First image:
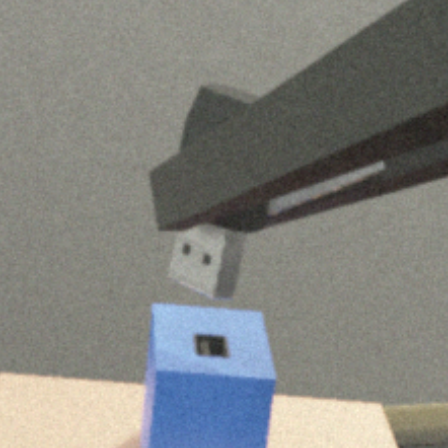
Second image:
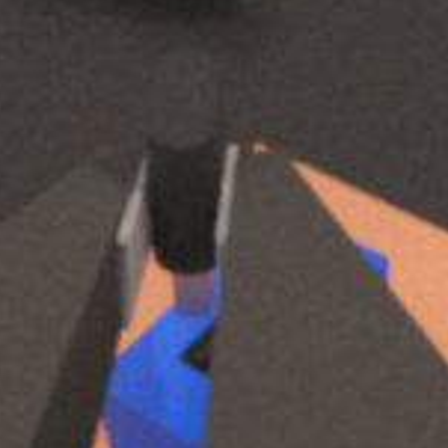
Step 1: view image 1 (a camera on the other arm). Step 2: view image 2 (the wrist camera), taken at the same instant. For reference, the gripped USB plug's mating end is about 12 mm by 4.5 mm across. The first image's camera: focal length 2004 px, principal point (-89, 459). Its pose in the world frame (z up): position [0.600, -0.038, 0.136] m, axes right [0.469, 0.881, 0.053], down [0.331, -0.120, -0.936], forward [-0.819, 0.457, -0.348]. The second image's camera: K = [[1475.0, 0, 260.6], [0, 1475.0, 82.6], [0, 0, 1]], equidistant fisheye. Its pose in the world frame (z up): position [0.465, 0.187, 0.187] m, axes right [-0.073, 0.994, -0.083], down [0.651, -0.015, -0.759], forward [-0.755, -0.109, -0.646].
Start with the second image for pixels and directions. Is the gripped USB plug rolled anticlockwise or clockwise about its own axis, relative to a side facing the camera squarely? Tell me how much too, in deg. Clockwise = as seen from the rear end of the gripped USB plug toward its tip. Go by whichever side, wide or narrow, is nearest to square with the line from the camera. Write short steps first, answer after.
Across its tip, its midline runs from (177, 279) to (212, 280)
Square to the camera, that would run from (177, 280) to (212, 278)
So it's rolled about 5° clockwise
Final answer: Clockwise, 5 deg

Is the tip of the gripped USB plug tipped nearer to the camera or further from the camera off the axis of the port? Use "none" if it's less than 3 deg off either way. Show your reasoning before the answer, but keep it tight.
Tip at (194, 279)
30 mm back along its center line: (185, 109)
If it were straight, that would be at (164, 99)
The difference has a component of 12.3 px nearer to the camera
At about 5.88 px/mm, that's 12.3 / 5.88 = 2.1 mm
Its rear end leans asin(2.1 / 30) = 4° that way, so its tip points further from the camera
Final answer: Further

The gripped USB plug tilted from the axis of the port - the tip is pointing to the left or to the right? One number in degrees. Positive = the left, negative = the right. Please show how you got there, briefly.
Tip at (194, 279)
30 mm back along its center line: (185, 109)
If it were straight, that would be at (164, 99)
The difference has a component of 18.8 px to the right
At about 9.02 px/mm, that's 18.8 / 9.02 = 2.1 mm
Its rear end leans asin(2.1 / 30) = 4° that way, so its tip points to the left
Final answer: 4

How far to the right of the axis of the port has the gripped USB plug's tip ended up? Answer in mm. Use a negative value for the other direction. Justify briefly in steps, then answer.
Tip at (194, 279), port at (225, 335)
Gap along the axis ≈ 10.0 mm
Pushed straight in, it lands at (203, 330)
Its miss has a component of 20.6 px to the left
Scale that way ≈ 7.71 px/mm
Offset = 20.6 / 7.71 = 2.7 mm
Final answer: -2.7

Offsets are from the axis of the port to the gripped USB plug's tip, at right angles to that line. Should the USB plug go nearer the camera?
Yes

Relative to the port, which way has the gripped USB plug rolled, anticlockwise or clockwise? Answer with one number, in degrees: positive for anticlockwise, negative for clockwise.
37

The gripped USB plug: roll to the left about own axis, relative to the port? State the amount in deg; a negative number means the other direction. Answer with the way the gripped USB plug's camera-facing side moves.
-37
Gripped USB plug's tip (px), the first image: (200, 287)
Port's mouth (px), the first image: (211, 345)
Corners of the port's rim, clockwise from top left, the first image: (195, 333), (224, 336), (227, 357), (197, 355)
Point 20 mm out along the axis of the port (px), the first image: (224, 228)
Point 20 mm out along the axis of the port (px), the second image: (208, 229)
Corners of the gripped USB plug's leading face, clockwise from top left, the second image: (179, 243), (214, 243), (211, 318), (174, 317)
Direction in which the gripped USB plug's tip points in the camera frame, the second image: [0.00, 0.72, 0.69]
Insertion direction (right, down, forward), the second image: [0.08, 0.76, 0.65]
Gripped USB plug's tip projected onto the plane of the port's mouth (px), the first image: (194, 345)
